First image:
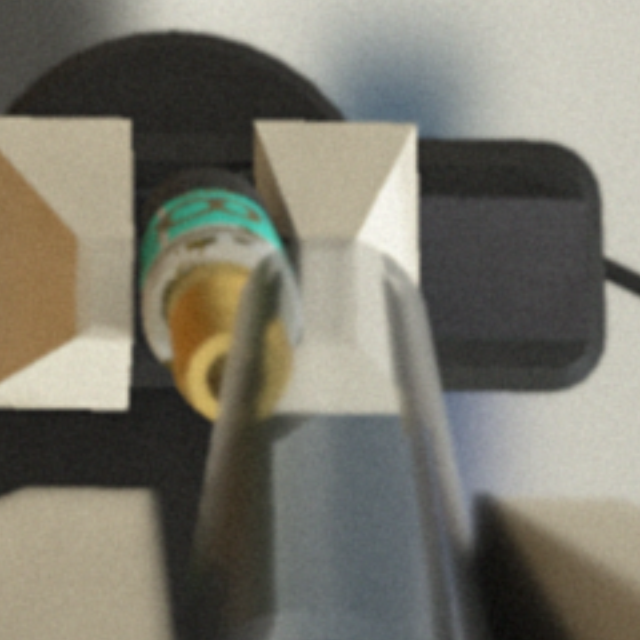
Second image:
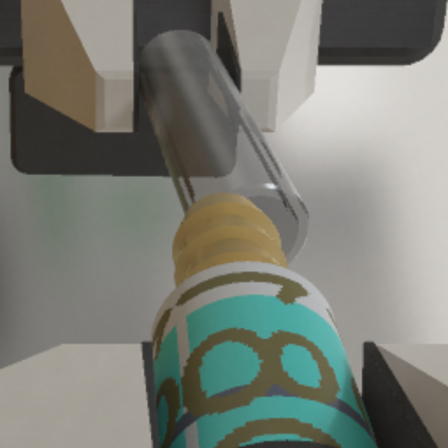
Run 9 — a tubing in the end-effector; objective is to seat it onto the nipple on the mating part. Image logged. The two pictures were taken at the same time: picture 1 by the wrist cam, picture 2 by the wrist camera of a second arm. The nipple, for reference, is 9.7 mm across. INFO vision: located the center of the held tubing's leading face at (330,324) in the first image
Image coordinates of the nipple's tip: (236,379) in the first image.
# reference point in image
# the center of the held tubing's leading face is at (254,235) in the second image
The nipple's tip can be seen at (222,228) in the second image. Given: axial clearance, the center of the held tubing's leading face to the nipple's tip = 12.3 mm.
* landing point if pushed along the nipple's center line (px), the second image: (271,307)
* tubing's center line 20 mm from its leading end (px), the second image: (210,142)
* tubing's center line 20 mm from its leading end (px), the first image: (330,471)
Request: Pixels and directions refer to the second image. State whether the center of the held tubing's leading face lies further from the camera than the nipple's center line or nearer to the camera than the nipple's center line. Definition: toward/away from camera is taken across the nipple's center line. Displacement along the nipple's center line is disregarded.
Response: further
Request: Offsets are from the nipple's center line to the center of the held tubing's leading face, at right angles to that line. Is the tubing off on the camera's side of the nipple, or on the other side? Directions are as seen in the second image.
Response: the other side
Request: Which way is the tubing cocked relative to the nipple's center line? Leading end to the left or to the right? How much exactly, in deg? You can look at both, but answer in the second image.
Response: 8 degrees right
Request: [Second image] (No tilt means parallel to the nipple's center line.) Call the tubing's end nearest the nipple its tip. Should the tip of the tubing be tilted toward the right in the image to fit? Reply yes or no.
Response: no
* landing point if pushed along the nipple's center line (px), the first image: (305,268)
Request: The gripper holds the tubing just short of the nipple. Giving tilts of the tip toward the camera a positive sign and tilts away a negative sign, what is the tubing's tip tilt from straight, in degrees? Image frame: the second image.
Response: -5°
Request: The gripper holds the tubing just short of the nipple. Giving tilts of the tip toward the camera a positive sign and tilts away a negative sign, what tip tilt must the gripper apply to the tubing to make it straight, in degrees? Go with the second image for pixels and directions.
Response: +5°
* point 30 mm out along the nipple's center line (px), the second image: (197,93)
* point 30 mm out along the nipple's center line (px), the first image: (282,589)
